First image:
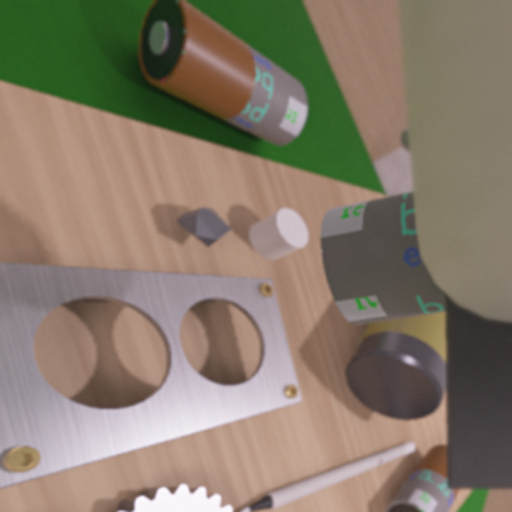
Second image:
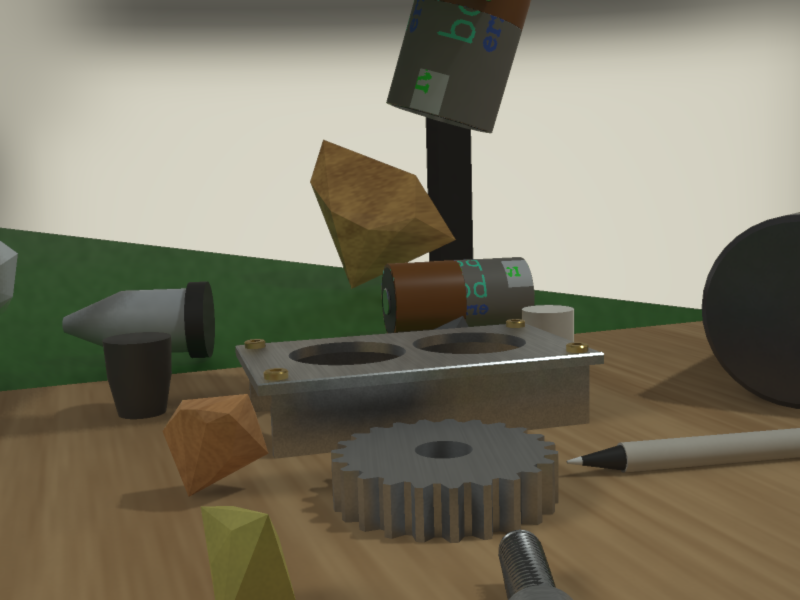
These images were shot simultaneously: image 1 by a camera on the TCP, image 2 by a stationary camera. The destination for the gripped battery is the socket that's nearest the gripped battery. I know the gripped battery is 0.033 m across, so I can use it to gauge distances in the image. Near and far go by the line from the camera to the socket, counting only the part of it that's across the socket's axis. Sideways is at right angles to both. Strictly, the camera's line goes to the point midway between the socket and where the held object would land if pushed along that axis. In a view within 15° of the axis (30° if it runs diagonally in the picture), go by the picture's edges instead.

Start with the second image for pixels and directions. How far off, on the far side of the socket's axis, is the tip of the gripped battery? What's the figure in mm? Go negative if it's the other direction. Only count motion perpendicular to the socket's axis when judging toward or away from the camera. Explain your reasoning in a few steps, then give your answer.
The second image: leading end at (438, 119), socket at (469, 342)
The first image: leading end at (347, 268), socket at (226, 341)
Let g be the gap along the axis, d the offset away from the second image's camera, and s the offset to the right in the second image
s ≈ -7.7 mm
In the second image it looks 66.9 mm out along the axis: 0.98 g + 0.19 d = 66.9
In the first image it looks -8.3 mm across the axis (down is positive): -0.85 d + 0.52 s = -8.3
Solving: g = 67.3 mm, d = 5.1 mm
=> 5.1
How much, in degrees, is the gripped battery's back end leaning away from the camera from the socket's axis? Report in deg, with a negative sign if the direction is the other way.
0
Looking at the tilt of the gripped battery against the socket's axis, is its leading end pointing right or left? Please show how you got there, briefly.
Leading end at (438, 119)
30 mm back along its center line: (467, 18)
If it were straight, that would be at (436, 15)
The difference has a component of 30.7 px right
At about 3.41 px/mm, that's 30.7 / 3.41 = 9.0 mm
Its back end leans asin(9.0 / 30) = 17° that way, so its leading end points left
=> Left
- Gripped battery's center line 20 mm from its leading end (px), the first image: (413, 256)
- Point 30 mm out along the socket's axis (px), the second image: (467, 243)
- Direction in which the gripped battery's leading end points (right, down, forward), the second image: [-0.27, 0.95, 0.16]
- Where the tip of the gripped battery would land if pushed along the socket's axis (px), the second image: (443, 340)
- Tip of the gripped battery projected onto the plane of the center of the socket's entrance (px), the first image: (207, 323)
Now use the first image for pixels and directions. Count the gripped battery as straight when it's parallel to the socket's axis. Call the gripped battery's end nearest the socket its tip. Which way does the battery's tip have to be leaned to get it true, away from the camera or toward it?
Away
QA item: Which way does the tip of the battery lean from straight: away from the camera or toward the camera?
The tip leans 14° toward the camera.
